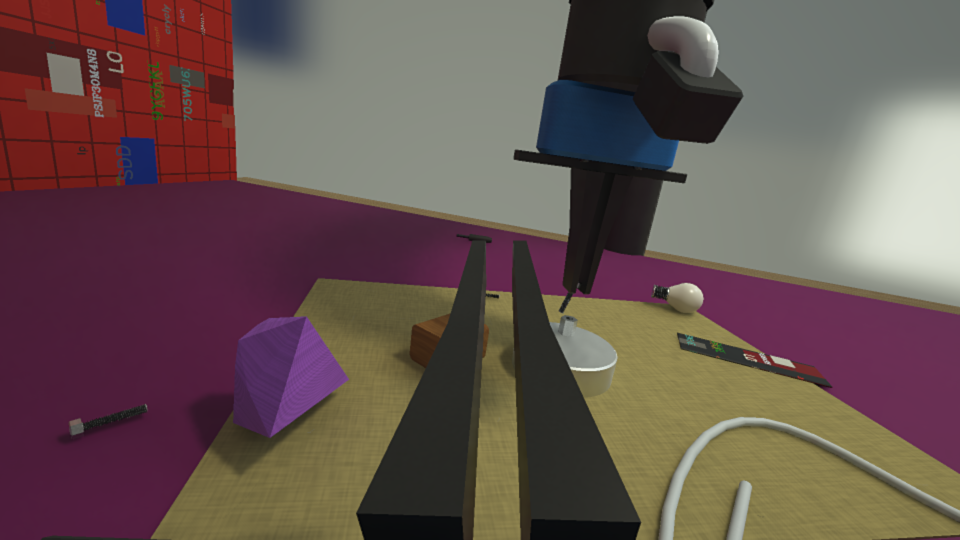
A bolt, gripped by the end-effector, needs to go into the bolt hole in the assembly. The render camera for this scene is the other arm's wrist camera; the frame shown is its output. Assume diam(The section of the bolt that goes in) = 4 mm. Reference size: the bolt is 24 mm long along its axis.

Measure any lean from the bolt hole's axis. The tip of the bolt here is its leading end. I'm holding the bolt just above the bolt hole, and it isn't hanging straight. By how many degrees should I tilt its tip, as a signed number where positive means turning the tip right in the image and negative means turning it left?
15.5°

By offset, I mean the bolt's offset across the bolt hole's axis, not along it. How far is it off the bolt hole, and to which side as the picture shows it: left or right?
6.5 mm to the left

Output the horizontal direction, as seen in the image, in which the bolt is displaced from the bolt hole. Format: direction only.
left

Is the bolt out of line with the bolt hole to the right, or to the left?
left

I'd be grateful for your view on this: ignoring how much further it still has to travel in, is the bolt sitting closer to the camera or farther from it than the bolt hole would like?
farther
